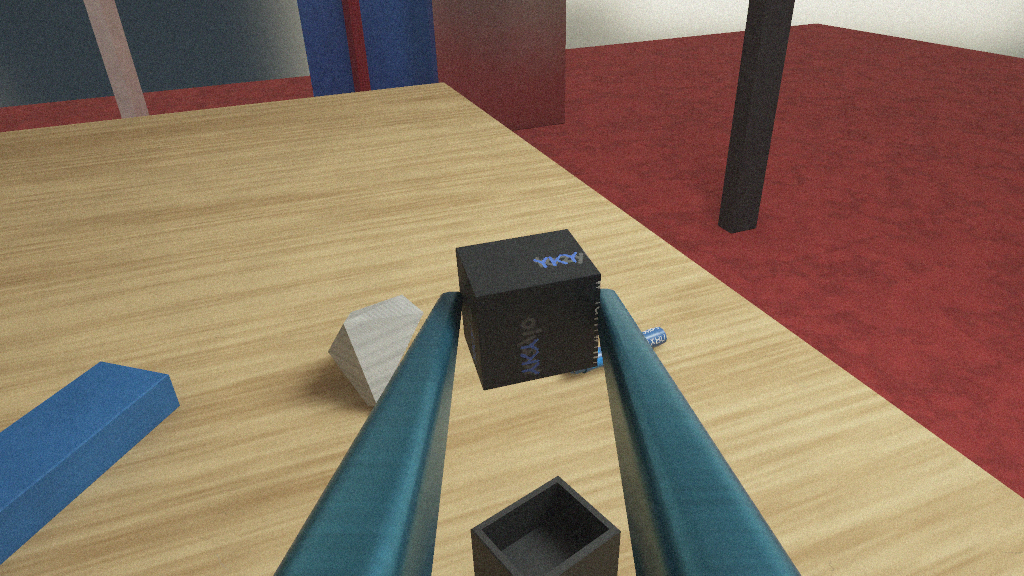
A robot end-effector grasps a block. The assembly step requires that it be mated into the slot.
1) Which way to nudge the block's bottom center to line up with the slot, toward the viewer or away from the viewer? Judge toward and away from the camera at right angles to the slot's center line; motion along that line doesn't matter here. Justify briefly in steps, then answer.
Bottom at (528, 351), slot at (545, 529)
Gap along the axis ≈ 67.6 mm
Pushed straight in, it lands at (532, 534)
Its miss has a component of 5.4 px toward the viewer
Scale that way ≈ 2.71 px/mm
Offset = 5.4 / 2.71 = 2.0 mm
=> away
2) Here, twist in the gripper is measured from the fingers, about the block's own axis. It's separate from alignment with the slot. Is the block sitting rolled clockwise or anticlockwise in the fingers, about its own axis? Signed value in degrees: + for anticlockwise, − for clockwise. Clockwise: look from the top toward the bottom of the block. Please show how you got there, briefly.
Across its bottom, its midline runs from (473, 362) to (581, 340)
Square in the fingers, that would run from (472, 352) to (584, 349)
So it's rolled about 16° anticlockwise
=> 16
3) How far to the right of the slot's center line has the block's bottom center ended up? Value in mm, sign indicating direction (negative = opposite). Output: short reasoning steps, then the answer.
Bottom at (528, 351), slot at (545, 529)
Gap along the axis ≈ 67.6 mm
Pushed straight in, it lands at (532, 534)
Its miss has a component of 13.2 px to the left
Scale that way ≈ 3.31 px/mm
Offset = 13.2 / 3.31 = 4.0 mm
=> -4.0
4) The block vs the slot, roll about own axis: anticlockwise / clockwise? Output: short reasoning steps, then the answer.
Across its bottom, its midline runs from (473, 362) to (581, 340)
Matched to the slot, that would run from (482, 375) to (570, 328)
So it's rolled about 22° clockwise
=> clockwise
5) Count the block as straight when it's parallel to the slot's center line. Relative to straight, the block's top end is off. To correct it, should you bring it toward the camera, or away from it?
away
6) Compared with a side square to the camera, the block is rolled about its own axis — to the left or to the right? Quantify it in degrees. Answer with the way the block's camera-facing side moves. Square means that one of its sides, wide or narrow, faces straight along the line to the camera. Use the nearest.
15° right
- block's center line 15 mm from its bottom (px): (526, 301)
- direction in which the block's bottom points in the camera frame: [0.04, 0.83, 0.55]
